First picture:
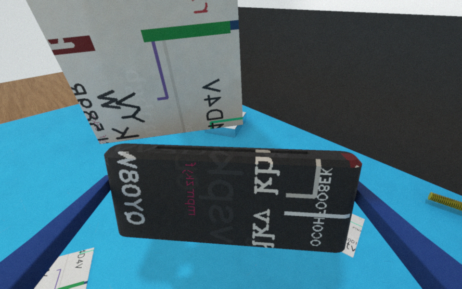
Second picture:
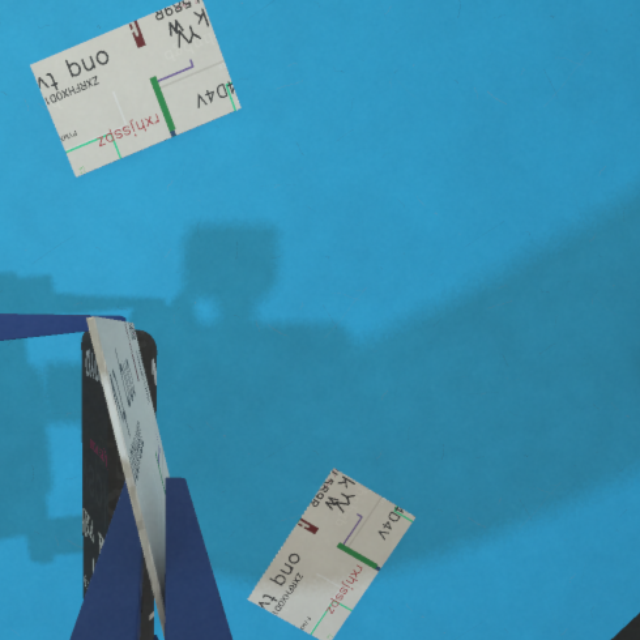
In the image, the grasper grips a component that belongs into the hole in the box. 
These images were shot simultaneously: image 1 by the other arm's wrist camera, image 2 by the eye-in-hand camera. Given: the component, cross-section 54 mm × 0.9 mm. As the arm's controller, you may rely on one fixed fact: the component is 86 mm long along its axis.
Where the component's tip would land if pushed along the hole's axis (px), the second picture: [151, 426]
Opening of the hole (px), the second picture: [138, 511]
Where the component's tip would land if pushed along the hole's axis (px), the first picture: [174, 145]
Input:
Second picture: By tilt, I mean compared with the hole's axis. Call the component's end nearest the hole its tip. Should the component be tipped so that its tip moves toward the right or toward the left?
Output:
Its tip should move toward the left.
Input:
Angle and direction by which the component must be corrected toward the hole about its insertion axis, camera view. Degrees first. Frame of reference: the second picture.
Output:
13° clockwise
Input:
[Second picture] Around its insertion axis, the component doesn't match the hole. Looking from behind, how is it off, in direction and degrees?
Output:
Counter-clockwise by 13°
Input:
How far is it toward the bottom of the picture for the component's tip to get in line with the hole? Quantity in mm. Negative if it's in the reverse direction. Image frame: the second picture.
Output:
+22.1
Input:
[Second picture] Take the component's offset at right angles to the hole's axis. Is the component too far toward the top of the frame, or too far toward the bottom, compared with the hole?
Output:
Too far toward the top
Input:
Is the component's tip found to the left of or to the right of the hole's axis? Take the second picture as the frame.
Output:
Right
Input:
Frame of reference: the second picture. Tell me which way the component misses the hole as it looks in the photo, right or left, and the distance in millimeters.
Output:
Right, 3.6 millimeters
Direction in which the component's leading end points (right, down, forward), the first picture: [0.07, 0.79, 0.61]
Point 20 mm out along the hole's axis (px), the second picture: [162, 539]
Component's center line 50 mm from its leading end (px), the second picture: [153, 478]
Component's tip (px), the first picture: [173, 133]
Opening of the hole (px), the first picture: [230, 149]
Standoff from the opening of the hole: 4.5 mm
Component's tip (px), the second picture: [156, 430]
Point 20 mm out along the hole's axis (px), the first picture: [230, 94]
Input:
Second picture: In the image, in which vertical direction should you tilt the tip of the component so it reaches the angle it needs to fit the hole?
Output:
Up
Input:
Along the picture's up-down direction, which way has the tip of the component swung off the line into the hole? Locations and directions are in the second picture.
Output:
Downward
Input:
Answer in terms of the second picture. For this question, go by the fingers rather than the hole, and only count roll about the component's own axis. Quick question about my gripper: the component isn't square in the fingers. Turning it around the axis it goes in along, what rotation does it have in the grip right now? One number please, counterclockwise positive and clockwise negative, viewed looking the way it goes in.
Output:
13°
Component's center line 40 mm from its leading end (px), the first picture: [141, 13]
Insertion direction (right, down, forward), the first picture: [0.00, 0.94, 0.33]
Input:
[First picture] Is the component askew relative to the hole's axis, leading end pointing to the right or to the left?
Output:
Right
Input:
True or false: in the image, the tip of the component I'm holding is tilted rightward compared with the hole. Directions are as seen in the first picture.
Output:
True
